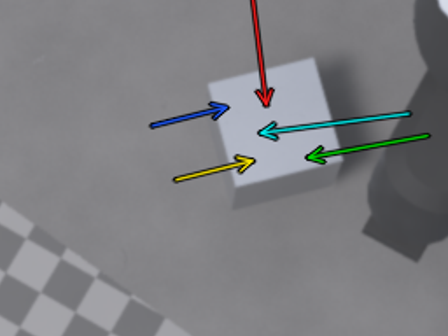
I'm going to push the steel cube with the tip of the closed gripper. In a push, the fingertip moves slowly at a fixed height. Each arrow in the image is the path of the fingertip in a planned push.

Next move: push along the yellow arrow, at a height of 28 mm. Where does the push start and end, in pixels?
From (175, 179) to (252, 160)

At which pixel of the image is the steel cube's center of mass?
(271, 135)

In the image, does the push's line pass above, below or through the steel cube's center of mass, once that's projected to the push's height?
Below it

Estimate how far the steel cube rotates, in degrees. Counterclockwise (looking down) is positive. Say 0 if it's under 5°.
22
